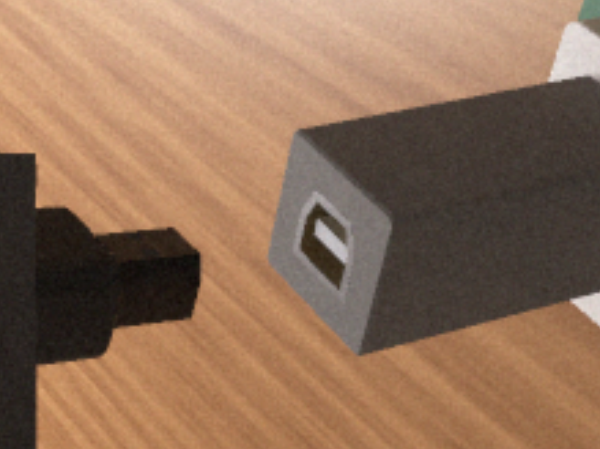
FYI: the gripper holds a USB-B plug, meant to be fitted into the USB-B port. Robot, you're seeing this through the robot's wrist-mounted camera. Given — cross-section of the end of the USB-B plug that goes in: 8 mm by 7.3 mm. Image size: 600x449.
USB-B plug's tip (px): (181, 269)
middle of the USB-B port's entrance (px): (325, 242)
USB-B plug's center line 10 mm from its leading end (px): (100, 278)
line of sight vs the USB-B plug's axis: 56.6°
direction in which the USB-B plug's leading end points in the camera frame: [0.86, -0.07, 0.50]
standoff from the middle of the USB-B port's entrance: 21.2 mm
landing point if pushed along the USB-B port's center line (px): (343, 233)
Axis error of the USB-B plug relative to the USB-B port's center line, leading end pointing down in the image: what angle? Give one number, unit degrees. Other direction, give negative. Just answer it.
+5.4
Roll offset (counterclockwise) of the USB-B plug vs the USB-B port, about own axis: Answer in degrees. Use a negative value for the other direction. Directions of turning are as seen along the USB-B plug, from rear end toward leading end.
+4.2
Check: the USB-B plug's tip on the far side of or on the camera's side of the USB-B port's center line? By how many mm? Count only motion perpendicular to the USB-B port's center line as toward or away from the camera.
3.9 mm to the camera's side
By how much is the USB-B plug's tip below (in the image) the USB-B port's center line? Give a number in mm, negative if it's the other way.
-0.6
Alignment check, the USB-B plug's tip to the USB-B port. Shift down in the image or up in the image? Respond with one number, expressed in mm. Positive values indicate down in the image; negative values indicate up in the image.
+0.6
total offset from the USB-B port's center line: 3.9 mm
